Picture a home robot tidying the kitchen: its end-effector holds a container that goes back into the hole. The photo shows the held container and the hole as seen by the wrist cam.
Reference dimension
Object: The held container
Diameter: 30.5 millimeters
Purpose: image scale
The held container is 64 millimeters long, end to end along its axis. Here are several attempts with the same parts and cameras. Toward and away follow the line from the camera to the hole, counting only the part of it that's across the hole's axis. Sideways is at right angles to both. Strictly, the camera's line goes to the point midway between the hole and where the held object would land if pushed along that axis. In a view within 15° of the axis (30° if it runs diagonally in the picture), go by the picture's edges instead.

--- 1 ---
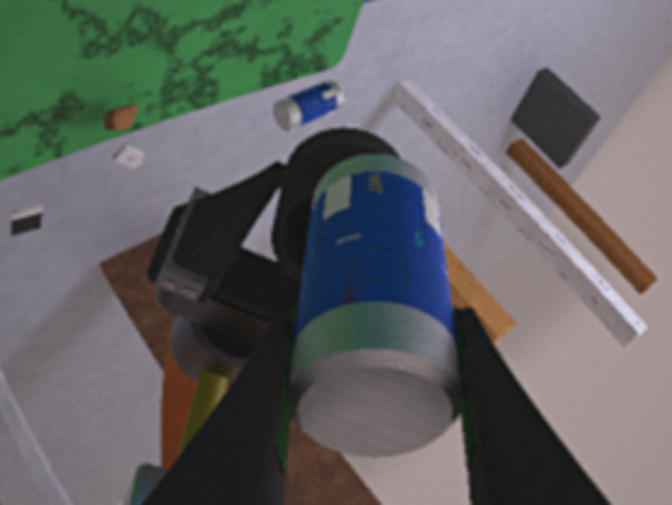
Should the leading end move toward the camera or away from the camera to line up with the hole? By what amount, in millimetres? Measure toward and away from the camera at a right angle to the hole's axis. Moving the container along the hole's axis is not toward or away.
away, 21.3 mm
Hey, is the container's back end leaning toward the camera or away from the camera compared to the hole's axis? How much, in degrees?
0°
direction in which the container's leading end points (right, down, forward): [-0.01, -0.60, 0.80]
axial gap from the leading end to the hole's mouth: 10.8 mm

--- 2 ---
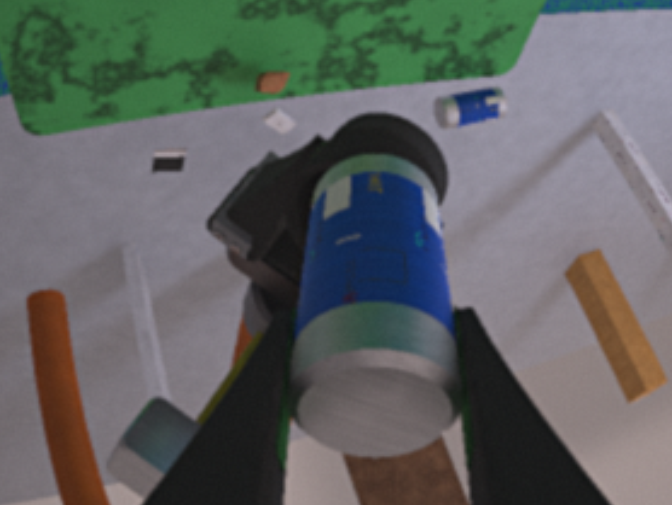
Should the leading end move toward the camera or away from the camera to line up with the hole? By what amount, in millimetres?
away, 17.8 mm
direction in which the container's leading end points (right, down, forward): [-0.01, -0.60, 0.80]
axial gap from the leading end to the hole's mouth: 6.8 mm

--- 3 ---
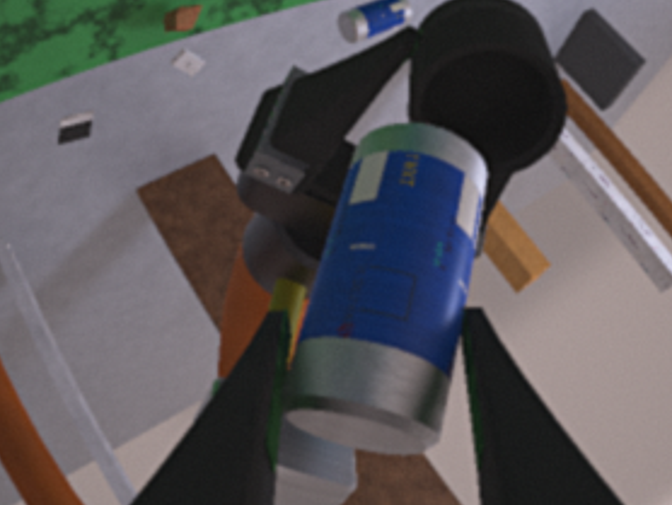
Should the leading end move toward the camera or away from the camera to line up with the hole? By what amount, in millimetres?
toward, 2.3 mm
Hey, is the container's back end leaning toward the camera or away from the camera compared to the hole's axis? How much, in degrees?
away, 14°
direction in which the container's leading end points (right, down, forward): [0.22, -0.83, 0.52]
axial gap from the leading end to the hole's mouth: 14.5 mm
